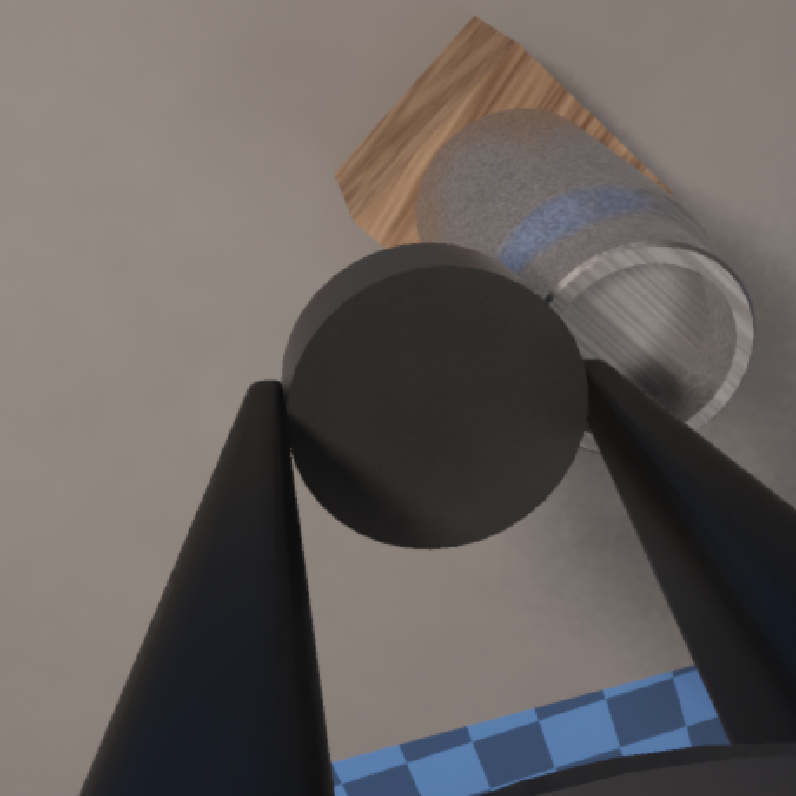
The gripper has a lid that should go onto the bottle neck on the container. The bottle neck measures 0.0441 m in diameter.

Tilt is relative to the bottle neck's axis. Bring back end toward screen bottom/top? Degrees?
Toward screen bottom, 6°
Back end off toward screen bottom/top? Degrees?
Toward screen top, 6°
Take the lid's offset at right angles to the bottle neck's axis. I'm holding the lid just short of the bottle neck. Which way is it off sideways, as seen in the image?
Left.
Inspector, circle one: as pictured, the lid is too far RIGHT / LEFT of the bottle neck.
Left
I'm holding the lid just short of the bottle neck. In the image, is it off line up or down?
up
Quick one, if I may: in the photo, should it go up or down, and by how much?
Down, 2.3 mm
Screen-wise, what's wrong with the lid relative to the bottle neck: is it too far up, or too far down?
It's too far up on the screen.
